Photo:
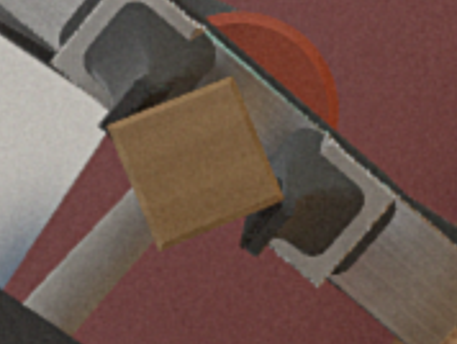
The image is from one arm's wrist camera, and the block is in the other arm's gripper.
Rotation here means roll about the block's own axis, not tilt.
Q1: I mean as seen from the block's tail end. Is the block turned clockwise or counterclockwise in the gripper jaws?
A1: Counterclockwise
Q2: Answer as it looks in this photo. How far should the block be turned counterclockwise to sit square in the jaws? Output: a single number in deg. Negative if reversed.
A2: 27
